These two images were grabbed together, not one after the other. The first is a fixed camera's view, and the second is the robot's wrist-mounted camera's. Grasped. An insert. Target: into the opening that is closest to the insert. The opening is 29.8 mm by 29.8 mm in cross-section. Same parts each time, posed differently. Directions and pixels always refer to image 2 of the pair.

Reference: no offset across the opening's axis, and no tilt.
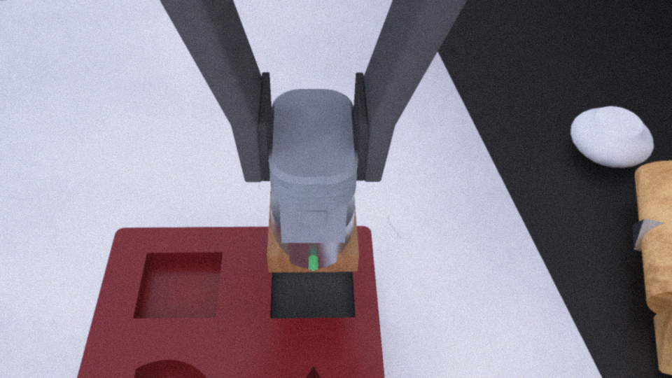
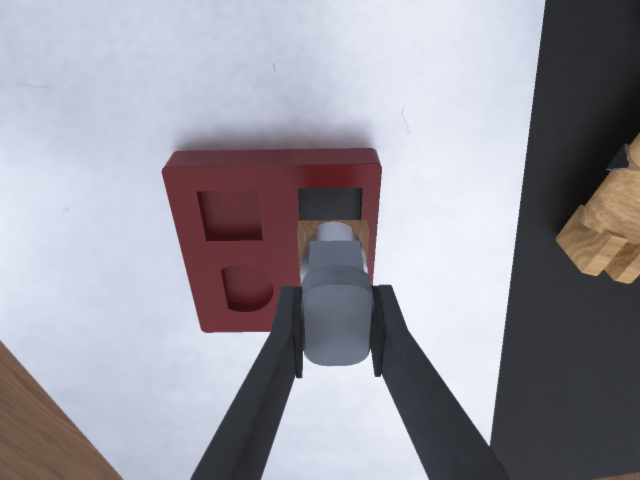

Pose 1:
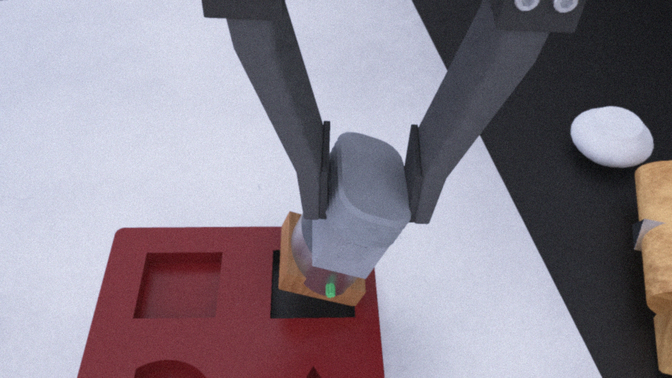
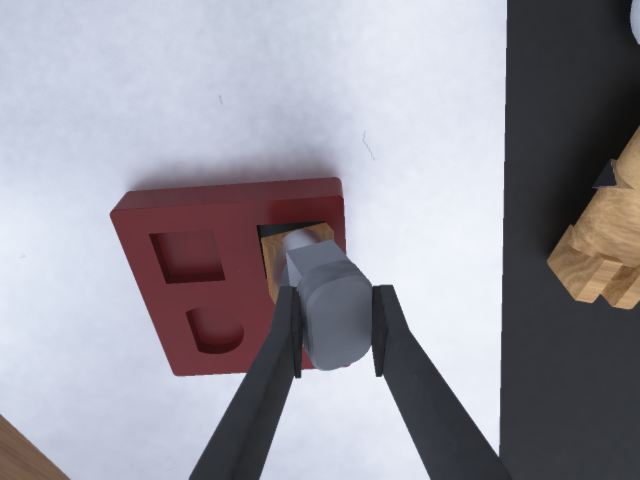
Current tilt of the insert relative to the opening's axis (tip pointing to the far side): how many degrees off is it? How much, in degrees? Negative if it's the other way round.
6.1
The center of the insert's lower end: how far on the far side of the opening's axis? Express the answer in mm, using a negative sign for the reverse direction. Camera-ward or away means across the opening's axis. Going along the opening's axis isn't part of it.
-2
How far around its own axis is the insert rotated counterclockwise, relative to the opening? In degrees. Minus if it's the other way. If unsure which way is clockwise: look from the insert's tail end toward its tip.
-1.2
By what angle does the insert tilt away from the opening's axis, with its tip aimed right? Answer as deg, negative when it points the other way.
-20.6
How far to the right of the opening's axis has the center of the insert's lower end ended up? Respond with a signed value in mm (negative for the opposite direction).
1
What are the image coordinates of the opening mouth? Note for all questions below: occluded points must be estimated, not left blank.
(294, 251)
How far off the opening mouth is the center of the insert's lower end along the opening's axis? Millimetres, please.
7 mm

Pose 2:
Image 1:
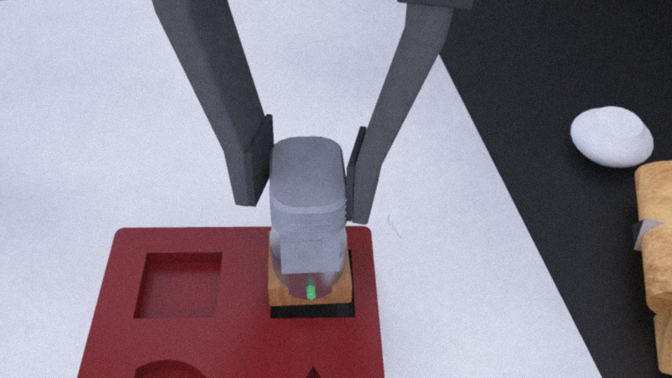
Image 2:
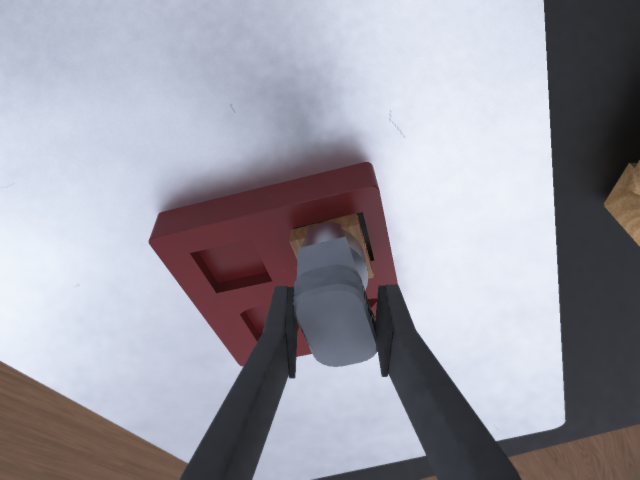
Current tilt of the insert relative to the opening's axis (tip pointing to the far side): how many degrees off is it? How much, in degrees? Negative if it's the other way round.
7.8
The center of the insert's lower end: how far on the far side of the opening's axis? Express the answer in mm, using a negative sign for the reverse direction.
-1
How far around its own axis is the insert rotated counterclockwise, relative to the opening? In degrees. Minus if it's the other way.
2.1
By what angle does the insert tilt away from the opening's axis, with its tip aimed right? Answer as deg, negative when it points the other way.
1.6
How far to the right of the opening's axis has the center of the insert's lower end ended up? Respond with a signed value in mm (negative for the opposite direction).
-1
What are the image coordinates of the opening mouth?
(335, 244)
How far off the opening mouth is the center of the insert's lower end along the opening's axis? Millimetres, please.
2 mm
